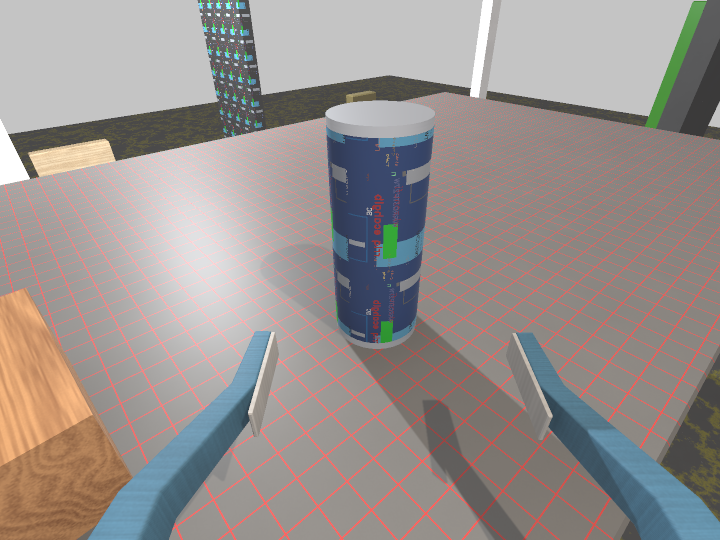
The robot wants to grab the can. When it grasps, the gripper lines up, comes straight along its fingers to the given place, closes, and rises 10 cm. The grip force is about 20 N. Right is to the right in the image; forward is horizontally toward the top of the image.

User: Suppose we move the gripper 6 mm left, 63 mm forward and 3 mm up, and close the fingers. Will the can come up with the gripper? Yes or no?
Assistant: No

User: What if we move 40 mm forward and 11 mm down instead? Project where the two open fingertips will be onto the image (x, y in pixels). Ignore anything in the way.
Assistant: (294, 301) and (478, 301)

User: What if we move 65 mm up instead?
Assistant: (250, 187) and (552, 186)
